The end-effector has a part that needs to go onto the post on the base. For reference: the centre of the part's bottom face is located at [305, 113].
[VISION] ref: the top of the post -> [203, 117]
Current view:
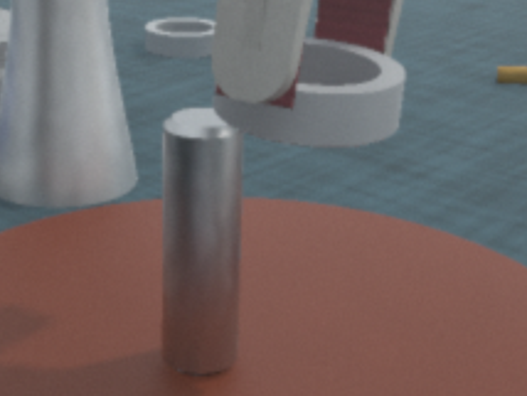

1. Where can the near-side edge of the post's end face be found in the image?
[202, 127]

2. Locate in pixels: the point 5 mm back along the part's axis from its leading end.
[308, 85]

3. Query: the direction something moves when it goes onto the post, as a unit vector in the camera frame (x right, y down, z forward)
[-0.01, 0.96, 0.28]

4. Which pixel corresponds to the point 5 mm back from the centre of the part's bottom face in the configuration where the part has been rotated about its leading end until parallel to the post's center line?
[306, 85]

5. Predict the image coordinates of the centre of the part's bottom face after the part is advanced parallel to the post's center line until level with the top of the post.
[304, 134]

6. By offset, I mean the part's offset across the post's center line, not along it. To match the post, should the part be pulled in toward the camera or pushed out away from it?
Pushed out

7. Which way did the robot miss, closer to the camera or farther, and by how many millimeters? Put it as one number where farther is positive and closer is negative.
-7.9 mm

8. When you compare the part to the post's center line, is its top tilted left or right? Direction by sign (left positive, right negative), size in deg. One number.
-3.4

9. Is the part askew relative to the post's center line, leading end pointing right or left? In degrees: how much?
3.4° left

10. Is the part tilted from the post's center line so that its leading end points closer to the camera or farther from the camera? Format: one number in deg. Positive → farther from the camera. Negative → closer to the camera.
+2.1

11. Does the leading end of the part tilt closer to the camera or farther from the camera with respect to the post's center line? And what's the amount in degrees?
2.1° farther

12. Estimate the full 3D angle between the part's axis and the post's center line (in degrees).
3.9
